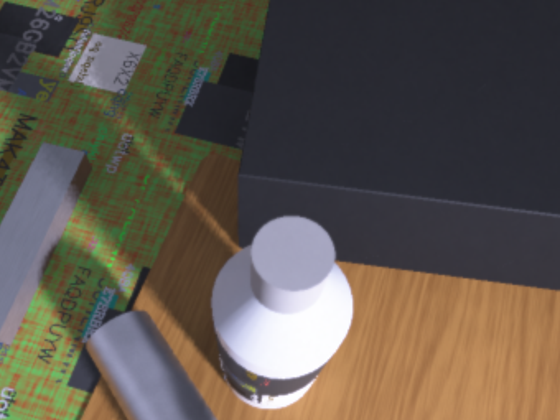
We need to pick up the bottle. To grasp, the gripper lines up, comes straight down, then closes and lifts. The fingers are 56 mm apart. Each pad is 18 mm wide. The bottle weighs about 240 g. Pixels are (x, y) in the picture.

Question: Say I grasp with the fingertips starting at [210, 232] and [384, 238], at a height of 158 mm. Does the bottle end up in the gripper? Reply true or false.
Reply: false
